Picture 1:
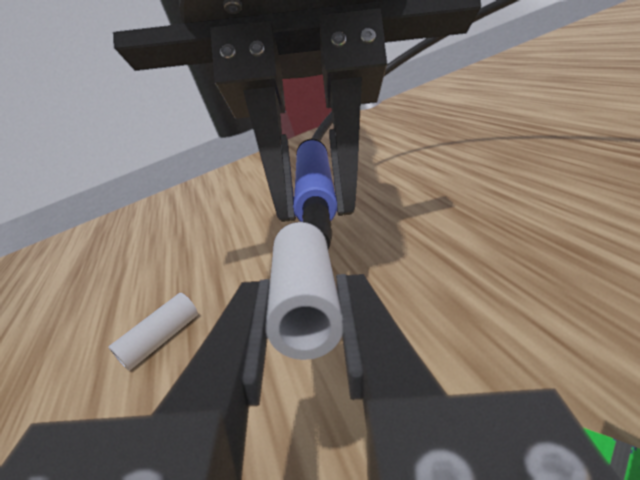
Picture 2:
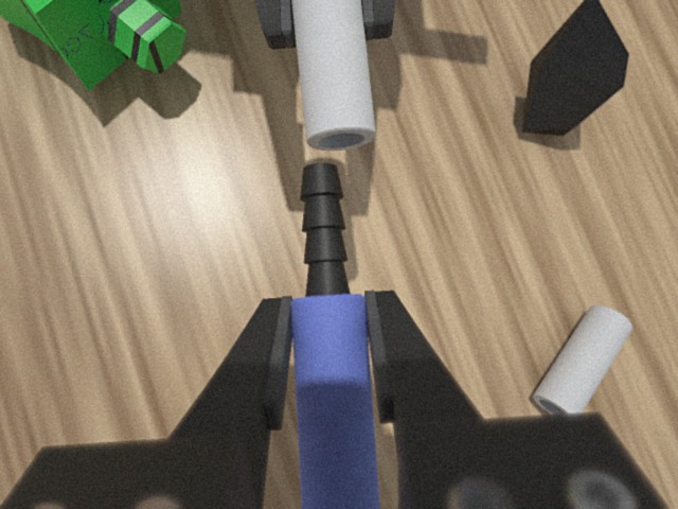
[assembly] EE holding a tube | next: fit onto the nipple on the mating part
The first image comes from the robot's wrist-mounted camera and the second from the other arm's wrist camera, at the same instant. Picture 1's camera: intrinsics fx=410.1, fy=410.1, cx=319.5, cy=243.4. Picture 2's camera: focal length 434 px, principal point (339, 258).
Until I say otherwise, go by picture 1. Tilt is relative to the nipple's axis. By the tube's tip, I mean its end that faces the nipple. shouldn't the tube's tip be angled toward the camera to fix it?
yes
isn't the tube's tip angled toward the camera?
no
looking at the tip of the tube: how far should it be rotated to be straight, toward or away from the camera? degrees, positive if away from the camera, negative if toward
-5°
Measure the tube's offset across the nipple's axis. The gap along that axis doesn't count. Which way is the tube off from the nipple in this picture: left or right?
left
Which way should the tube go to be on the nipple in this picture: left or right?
right
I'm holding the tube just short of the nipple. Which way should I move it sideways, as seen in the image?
Right.
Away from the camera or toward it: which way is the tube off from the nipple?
toward
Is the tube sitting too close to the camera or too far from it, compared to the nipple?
Too close
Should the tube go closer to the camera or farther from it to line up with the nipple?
Farther
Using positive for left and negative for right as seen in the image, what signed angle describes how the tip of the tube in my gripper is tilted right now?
2°
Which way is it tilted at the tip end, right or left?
left
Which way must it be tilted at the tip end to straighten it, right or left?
right
